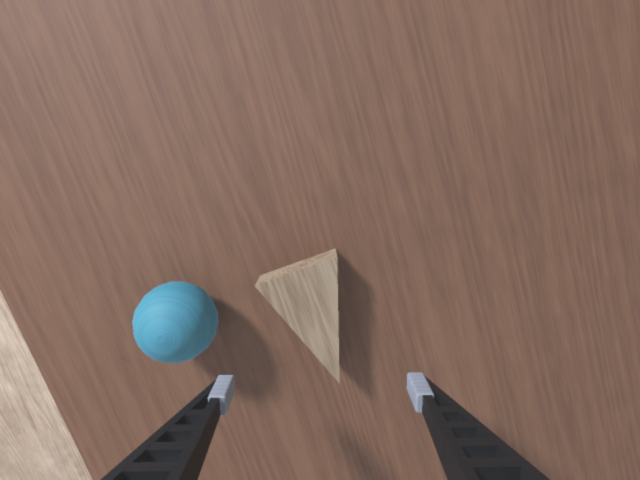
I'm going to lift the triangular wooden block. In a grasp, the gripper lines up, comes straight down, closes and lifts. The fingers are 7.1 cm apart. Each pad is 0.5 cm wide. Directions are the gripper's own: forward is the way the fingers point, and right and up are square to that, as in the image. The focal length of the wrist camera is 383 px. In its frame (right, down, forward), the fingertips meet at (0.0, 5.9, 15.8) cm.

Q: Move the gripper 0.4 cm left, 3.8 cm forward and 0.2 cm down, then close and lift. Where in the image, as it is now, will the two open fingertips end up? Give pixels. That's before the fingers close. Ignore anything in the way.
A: (243, 346) and (382, 344)

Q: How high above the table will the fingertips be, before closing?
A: 0.8 cm

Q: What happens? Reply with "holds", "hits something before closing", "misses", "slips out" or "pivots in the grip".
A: holds

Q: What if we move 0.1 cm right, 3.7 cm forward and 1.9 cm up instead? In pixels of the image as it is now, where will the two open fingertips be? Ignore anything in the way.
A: (250, 308) and (392, 306)
